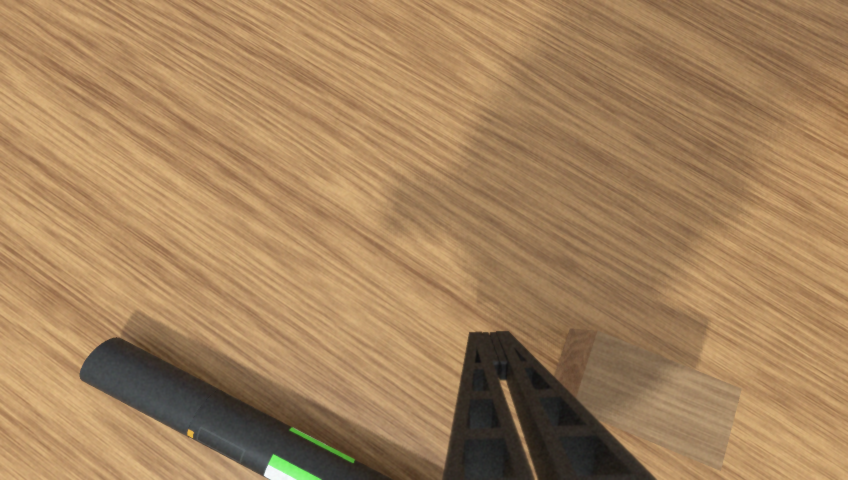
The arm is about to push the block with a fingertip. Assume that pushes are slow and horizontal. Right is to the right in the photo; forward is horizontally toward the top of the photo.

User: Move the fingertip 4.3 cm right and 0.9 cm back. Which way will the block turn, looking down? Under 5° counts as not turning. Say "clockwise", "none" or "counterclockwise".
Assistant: clockwise

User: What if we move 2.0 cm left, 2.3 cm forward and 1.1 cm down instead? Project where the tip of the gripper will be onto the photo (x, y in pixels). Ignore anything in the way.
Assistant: (426, 271)

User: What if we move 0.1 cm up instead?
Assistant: (489, 340)
